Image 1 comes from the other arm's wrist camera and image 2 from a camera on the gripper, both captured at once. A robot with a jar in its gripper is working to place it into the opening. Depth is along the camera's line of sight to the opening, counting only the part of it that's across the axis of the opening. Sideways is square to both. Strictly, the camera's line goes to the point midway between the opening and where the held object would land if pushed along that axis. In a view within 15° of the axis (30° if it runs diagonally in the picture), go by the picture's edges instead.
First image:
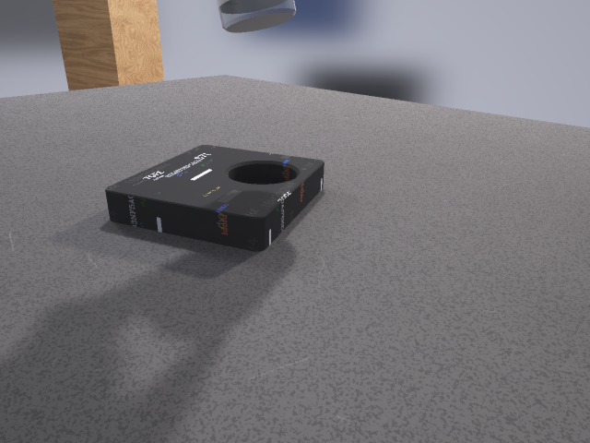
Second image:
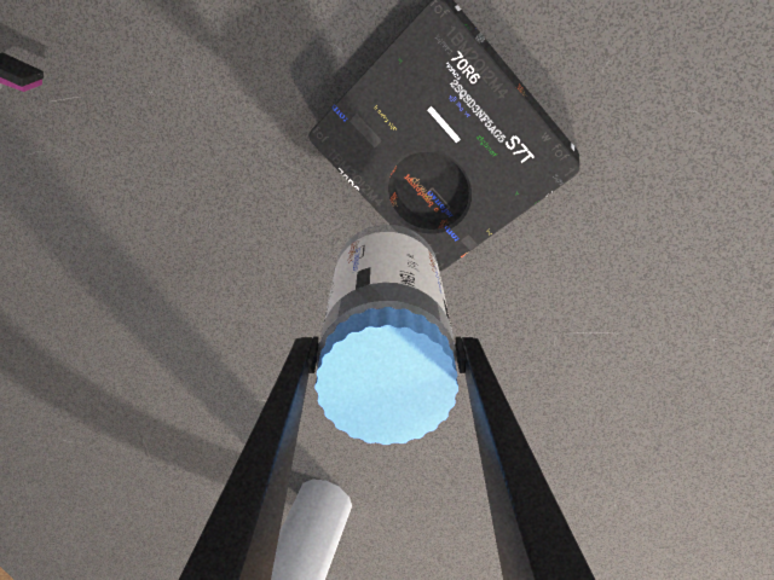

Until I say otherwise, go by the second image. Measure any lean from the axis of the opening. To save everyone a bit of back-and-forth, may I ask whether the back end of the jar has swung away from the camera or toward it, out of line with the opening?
Toward
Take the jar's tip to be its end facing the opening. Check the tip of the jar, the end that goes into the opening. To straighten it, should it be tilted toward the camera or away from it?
Toward the camera
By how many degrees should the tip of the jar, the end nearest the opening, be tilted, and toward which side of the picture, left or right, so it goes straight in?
11° to the right
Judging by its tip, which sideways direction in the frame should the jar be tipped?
Right
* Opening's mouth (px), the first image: (262, 171)
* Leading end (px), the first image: (260, 23)
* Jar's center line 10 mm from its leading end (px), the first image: (256, 6)
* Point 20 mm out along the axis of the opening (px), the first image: (262, 143)
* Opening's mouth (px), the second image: (427, 193)
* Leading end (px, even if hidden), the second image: (386, 271)
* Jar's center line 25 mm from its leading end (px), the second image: (386, 295)
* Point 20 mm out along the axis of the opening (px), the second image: (420, 206)
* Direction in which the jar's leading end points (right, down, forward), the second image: [0.00, -0.42, 0.91]
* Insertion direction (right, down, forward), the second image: [0.26, -0.52, 0.82]
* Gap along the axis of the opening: 95.4 mm
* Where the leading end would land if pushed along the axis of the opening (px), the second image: (429, 192)
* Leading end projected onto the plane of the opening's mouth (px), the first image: (261, 171)
